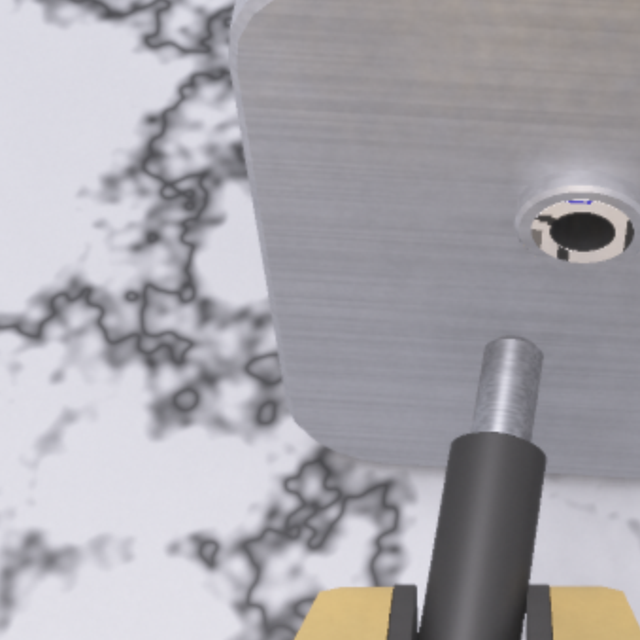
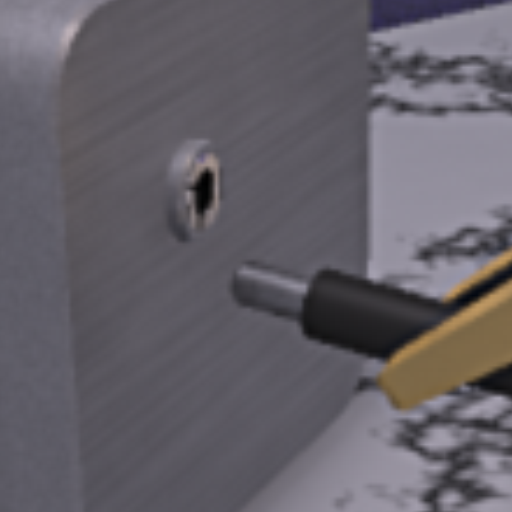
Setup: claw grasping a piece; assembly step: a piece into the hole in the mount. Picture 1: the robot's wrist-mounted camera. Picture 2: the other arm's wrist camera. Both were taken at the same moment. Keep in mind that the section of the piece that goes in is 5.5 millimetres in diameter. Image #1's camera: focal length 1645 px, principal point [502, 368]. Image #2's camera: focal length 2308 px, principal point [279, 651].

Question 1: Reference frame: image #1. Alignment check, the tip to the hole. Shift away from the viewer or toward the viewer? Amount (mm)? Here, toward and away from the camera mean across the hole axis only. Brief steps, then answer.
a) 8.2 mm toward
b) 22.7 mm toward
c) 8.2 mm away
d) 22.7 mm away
Image #1: tip at [515, 345], hole at [582, 231]
Image #2: tip at [239, 280], hole at [204, 192]
Let g be the gap along the axis, d the offset away from image #1's camera, and s the offset to the right in image #1
s ≈ -5.6 mm
In image #1 it looks 10.6 mm out along the axis: 0.8 g + 0.6 d + 0.01 s = 10.6
In image #2 it looks 9.7 mm across the axis (down is positive): 0.92 d - 0.38 s = 9.7
Solving: g = 7.1 mm, d = 8.2 mm
Answer: a
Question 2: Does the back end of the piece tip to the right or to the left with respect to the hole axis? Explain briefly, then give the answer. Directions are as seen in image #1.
Tip at [515, 345]
20 mm back along its center line: [483, 548]
If it were straight, that would be at [503, 542]
The difference has a component of 19.6 px to the left
At about 11.66 px/mm, that's 19.6 / 11.66 = 1.7 mm
Its back end leans asin(1.7 / 20) = 5° that way, so its tip points to the right
Answer: Left
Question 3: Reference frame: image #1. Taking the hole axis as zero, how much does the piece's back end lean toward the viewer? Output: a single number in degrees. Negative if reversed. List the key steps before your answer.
If it were straight, the piece would be seen about 57° from end-on
It's seen about 62° from end-on
Its back end leans 62 - 57 = 5° away from the viewer, so its tip points toward the viewer
Answer: -5
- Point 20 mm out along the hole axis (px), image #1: [575, 424]
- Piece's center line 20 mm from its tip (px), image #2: [385, 323]
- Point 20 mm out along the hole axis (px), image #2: [355, 214]
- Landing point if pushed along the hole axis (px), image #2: [185, 272]
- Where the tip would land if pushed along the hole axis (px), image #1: [518, 281]
